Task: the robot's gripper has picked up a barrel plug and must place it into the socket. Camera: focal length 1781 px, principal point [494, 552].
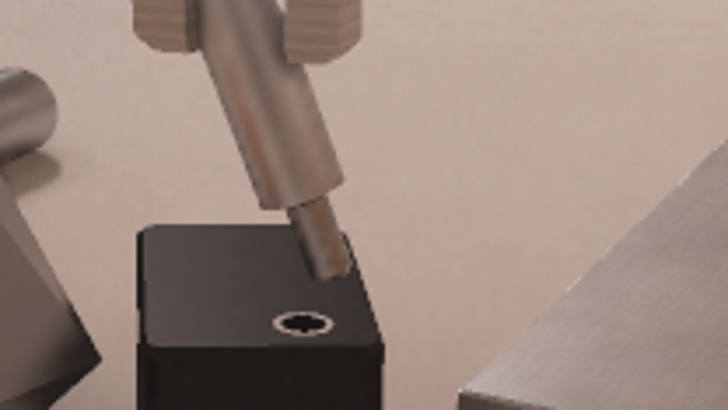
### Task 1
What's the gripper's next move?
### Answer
Tilt the barrel plug's back end 21° right and 4° towards the camera, pivoting on its tip. Shift the barrel plug 3.7 mm left and 0.8 mm away from the camera. Then slide it straight in.
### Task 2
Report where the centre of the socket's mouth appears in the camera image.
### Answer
[303, 323]
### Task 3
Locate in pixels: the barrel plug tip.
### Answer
[333, 276]
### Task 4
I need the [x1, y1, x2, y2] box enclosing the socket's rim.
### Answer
[280, 315, 326, 332]
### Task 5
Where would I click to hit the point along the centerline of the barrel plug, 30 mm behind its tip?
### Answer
[246, 41]
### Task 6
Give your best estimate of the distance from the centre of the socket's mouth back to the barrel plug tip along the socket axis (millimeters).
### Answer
6.7 mm
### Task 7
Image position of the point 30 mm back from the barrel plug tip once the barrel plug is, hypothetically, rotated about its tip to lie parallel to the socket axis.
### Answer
[338, 31]
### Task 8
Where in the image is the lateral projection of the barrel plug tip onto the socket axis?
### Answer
[304, 273]
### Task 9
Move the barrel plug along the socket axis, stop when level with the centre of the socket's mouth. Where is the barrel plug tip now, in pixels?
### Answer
[332, 327]
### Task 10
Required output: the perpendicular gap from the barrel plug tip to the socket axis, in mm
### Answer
3.8 mm
